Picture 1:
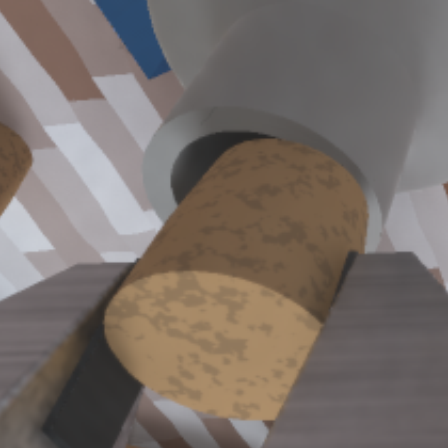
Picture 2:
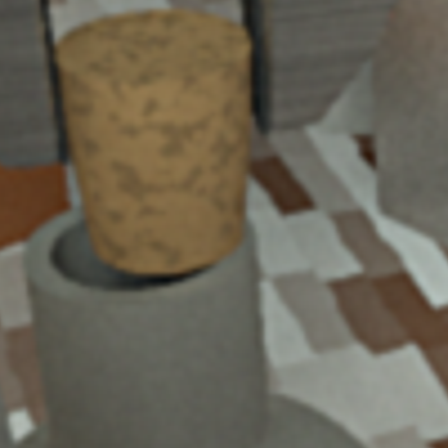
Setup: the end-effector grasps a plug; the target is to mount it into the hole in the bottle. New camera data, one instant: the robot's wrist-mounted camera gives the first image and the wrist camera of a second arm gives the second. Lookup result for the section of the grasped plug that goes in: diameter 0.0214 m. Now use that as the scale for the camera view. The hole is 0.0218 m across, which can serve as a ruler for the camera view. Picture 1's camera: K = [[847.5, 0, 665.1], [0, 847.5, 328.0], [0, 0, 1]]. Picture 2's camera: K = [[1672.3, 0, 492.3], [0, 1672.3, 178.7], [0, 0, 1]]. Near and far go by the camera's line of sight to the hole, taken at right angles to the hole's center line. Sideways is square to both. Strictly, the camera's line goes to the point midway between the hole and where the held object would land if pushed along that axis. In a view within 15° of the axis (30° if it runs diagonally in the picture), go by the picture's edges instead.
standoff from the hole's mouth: 0.3 mm
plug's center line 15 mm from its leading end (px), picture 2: (159, 125)
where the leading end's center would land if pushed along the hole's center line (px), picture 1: (291, 200)
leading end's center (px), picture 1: (291, 202)
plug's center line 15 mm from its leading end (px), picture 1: (256, 285)
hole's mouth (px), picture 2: (141, 245)
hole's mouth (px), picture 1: (265, 205)

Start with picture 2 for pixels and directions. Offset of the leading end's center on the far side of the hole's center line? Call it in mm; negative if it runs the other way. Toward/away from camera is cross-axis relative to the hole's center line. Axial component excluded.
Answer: 0.9

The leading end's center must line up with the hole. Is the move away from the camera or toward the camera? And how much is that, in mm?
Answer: 0.9 mm toward
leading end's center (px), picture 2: (168, 235)
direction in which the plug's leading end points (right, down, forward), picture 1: [-0.05, -0.72, 0.70]
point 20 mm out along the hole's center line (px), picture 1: (209, 319)

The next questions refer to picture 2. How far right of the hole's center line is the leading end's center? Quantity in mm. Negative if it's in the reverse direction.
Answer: 3.4

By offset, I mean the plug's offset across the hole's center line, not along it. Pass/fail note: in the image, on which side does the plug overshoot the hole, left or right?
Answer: Right
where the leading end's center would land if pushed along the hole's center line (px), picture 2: (168, 238)
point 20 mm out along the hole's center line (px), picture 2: (123, 95)

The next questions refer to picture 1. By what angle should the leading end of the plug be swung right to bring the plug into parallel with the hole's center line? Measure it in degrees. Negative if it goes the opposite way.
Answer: 1

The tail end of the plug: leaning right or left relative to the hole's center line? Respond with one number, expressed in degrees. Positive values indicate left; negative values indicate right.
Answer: -1
